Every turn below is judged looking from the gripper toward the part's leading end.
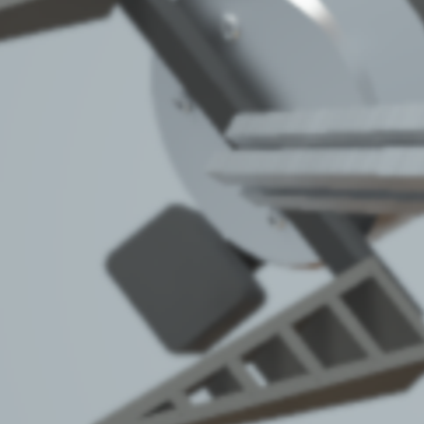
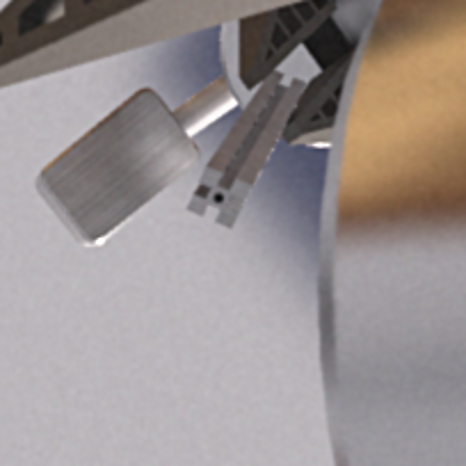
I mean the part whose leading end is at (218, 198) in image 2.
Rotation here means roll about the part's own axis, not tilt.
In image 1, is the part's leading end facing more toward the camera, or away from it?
away
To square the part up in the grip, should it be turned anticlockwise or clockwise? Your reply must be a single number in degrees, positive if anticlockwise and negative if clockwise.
29.7
